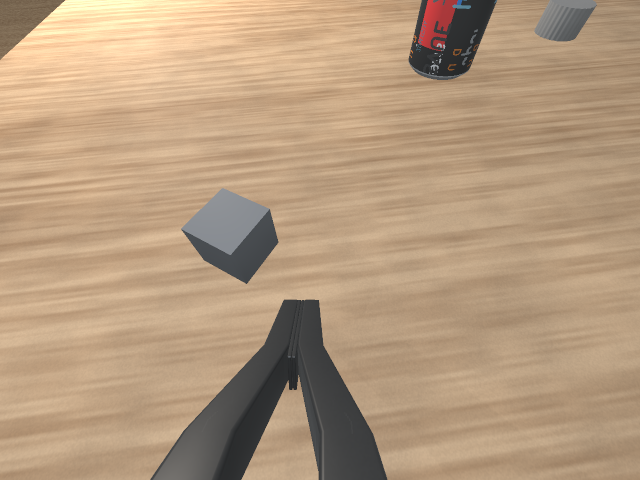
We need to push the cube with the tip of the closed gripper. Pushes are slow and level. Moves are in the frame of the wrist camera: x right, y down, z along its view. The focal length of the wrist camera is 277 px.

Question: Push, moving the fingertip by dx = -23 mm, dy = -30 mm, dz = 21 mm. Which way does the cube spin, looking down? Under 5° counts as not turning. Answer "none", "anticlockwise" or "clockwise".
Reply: anticlockwise
